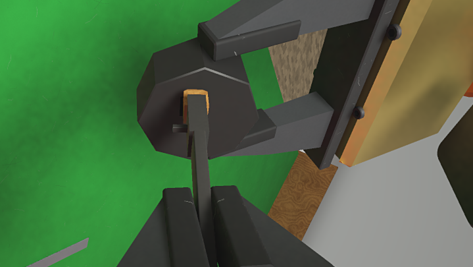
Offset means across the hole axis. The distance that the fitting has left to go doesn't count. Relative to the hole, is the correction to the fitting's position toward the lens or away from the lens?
Away from the lens

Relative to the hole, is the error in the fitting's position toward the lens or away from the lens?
Toward the lens

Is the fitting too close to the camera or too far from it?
Too close

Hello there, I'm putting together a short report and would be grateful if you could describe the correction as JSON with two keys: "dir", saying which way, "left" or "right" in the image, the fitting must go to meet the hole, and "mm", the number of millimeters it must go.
{"dir": "left", "mm": 1}

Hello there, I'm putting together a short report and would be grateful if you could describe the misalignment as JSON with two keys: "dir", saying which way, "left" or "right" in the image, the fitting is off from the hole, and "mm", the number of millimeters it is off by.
{"dir": "right", "mm": 1}

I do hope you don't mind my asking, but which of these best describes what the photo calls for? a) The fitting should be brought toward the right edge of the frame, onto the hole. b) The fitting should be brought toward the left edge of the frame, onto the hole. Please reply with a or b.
b

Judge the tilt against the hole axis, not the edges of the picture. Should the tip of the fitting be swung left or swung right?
It should be swung left.

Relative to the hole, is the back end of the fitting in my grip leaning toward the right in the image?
No

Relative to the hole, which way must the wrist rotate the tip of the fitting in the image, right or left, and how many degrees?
Left, 3.4 degrees
